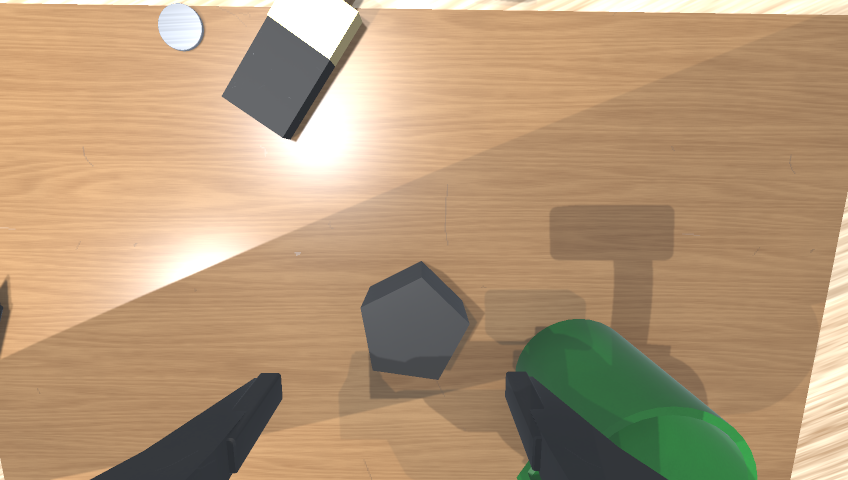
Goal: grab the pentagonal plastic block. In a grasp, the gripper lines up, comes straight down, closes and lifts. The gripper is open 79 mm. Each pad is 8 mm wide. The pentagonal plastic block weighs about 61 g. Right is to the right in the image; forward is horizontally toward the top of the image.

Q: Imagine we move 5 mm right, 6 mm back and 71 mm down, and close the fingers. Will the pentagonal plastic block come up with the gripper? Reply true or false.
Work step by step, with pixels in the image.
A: Open fingertips: [339, 325] and [486, 324]
Their height above the table: 17 mm
Way in: clear.
The fingers overlap it by 19 mm from their tips.
Width at the pads: 48 mm
Once gripped, the pads press on it about 20° from head-on.
Weight: about 61 g
Center of mass: [413, 319], 4 mm horizontally from the middle of where it's gripped
The pads can hold that.
Answer: true

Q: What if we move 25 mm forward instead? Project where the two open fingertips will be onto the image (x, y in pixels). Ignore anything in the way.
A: [277, 319] and [507, 318]

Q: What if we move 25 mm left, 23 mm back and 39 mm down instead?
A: [262, 386] and [432, 385]
